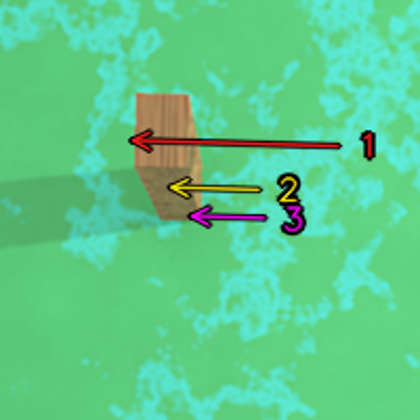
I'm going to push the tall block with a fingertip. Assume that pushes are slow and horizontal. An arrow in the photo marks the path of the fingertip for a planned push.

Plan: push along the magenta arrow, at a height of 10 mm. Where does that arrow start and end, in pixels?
From (264, 217) to (192, 216)

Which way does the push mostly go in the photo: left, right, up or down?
left

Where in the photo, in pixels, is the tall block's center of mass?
(172, 165)

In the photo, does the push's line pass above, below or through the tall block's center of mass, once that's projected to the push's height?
Below it

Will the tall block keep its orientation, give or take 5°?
No.
